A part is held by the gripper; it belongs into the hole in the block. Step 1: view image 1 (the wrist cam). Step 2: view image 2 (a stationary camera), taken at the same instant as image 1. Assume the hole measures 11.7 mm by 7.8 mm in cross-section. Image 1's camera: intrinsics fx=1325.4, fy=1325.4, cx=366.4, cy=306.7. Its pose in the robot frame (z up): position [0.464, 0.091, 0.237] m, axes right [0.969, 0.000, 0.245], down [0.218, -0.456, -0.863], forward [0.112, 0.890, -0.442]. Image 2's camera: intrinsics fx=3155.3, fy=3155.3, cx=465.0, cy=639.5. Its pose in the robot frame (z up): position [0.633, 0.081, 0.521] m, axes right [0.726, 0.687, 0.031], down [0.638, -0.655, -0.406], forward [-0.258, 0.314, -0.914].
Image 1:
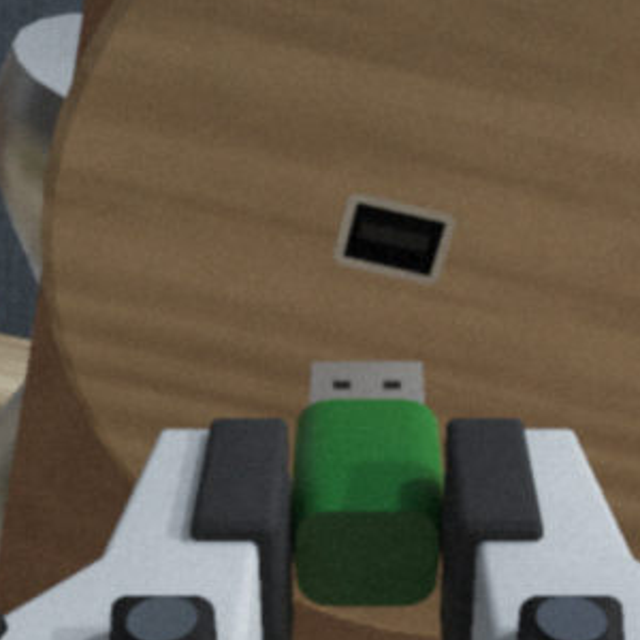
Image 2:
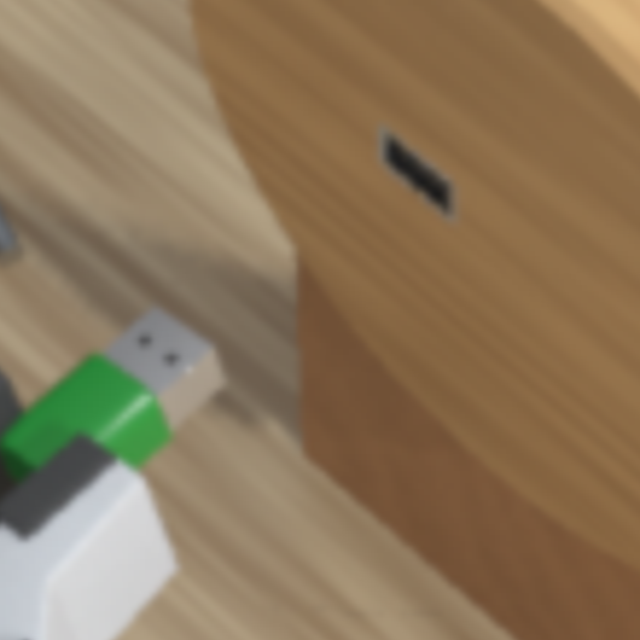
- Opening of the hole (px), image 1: (394, 239)
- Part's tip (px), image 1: (366, 391)
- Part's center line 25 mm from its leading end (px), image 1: (366, 542)
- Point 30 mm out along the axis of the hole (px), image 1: (399, 354)
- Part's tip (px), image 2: (191, 343)
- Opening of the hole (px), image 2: (418, 174)
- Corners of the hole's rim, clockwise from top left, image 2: (385, 130), (451, 185), (449, 217), (385, 163)
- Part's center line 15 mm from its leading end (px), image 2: (106, 418)
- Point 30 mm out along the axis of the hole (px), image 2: (254, 318)
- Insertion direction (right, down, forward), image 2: [0.69, -0.65, 0.31]
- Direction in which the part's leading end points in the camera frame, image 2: [0.69, -0.65, 0.31]
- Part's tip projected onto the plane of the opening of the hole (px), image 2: (399, 162)
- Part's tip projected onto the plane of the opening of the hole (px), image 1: (366, 239)

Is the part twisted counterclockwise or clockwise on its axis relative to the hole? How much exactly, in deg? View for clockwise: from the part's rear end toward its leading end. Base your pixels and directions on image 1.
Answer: Counterclockwise, 14.2°

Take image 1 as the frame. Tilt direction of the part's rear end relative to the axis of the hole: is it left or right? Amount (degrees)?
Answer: 0.0°

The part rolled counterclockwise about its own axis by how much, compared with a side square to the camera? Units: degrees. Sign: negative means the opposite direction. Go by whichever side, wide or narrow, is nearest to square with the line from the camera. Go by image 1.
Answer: 0.0
